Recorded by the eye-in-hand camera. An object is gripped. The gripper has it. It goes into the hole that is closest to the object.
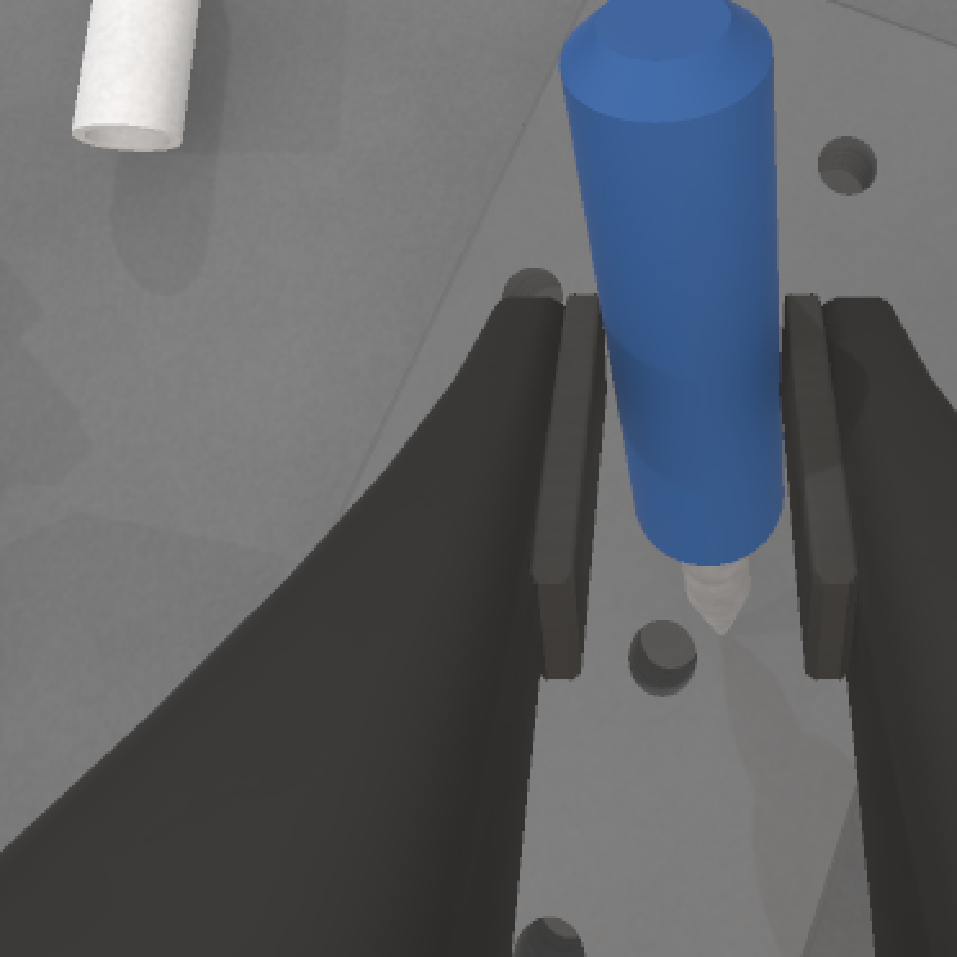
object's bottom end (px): [722, 631]
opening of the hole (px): [662, 657]
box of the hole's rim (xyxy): [628, 619, 696, 696]
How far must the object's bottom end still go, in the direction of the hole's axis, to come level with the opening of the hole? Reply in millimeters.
Hard to tell when looking along the axis: roughly 0 to 4 mm. A side view would settle it.
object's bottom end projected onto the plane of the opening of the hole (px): [722, 630]
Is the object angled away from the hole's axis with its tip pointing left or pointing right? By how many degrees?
right, 2°
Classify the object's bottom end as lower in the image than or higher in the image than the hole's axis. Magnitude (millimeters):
higher, 2.0 mm
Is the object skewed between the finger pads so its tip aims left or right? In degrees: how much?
right, 4°
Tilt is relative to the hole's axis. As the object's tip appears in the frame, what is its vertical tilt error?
Tip tilted down
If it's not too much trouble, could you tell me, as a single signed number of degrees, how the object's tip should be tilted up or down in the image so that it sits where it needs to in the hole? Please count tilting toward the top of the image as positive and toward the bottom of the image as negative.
+33°
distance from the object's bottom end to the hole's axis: 5.3 mm
